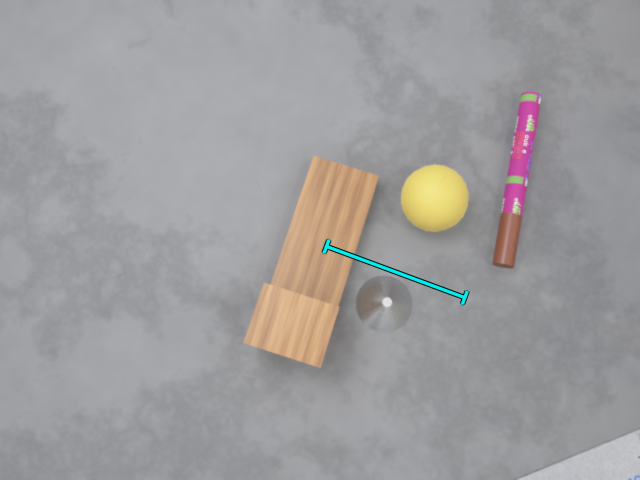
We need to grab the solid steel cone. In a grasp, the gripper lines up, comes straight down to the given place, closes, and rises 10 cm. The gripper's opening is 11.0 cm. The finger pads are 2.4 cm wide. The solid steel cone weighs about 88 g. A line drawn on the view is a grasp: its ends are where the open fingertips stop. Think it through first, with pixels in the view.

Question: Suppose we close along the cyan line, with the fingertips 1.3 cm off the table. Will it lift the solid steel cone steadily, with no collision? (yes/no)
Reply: Open fingertips: (326, 246) and (464, 297)
Way in: a finger hits the stepped block at (318, 258).
Answer: no
